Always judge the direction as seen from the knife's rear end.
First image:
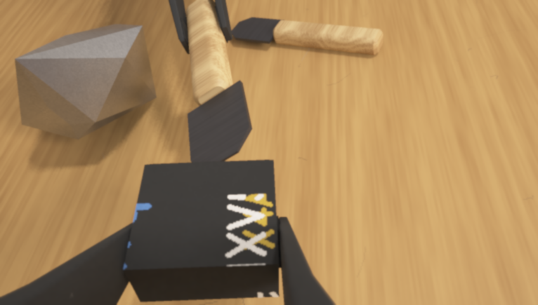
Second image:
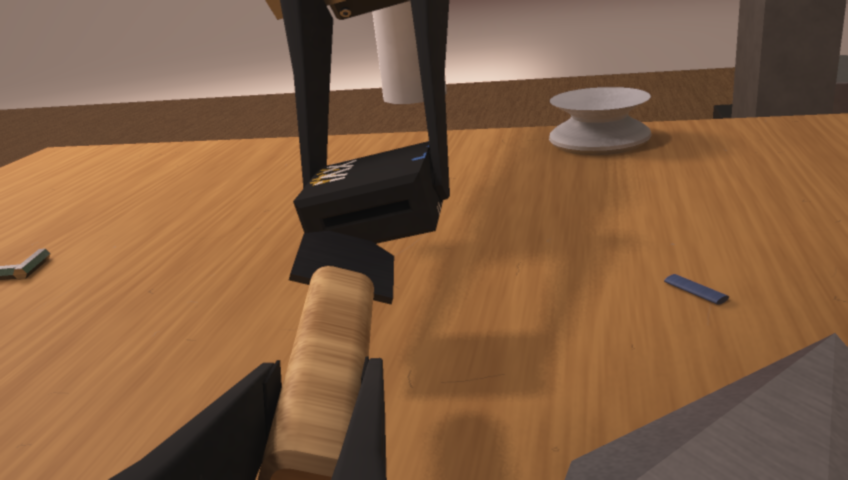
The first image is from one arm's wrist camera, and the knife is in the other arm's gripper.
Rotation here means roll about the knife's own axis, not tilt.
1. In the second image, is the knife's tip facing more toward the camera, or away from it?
Away
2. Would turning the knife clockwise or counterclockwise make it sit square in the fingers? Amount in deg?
18° counterclockwise
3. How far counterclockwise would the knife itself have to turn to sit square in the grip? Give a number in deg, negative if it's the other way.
18
